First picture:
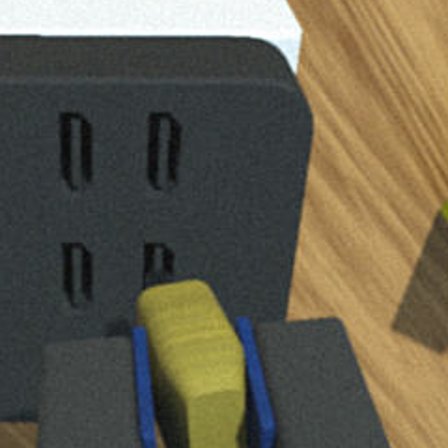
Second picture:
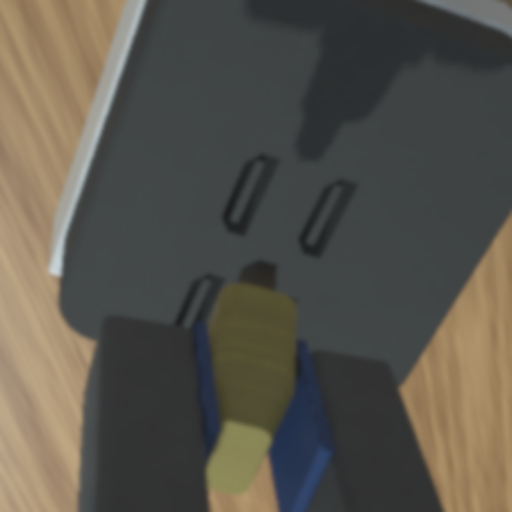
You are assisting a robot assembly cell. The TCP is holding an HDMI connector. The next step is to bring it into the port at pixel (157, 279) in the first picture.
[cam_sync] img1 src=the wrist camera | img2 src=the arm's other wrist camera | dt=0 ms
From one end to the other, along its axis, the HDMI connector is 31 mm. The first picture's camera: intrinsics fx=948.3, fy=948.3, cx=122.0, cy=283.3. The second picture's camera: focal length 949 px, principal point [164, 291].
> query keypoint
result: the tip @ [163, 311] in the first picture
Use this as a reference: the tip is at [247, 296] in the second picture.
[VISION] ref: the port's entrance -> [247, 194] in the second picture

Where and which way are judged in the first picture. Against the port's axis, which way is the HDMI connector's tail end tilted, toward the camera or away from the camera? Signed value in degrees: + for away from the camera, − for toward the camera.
-7

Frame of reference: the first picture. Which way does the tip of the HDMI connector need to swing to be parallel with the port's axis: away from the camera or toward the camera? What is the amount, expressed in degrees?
Toward, 7°

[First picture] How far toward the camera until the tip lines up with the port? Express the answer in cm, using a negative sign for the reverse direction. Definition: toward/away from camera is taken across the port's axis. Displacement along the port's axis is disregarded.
-0.7

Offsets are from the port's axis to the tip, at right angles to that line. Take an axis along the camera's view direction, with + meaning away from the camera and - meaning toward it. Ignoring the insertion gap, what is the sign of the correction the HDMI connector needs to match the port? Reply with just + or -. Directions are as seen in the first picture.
+

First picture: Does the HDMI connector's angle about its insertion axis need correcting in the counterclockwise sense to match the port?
No.

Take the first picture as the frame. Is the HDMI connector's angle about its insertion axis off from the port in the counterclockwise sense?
Yes.

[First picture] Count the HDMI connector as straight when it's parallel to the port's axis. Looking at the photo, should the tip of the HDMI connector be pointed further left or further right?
It should be pointed further right.

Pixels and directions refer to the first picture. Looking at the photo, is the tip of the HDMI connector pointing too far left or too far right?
It's pointing too far left.
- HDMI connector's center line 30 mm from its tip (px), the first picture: [215, 429]
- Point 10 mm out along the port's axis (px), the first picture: [162, 315]
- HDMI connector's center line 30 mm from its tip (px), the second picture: [232, 452]
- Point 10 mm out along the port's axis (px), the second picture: [255, 226]
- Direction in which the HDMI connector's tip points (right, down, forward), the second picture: [0.13, -0.62, 0.77]
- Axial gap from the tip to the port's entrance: 1.8 cm
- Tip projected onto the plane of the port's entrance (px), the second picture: [235, 231]
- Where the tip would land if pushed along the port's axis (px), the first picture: [155, 244]

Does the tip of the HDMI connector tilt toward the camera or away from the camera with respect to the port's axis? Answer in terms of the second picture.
Toward

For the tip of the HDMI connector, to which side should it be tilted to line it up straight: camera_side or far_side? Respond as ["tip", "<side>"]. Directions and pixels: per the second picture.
["tip", "far_side"]
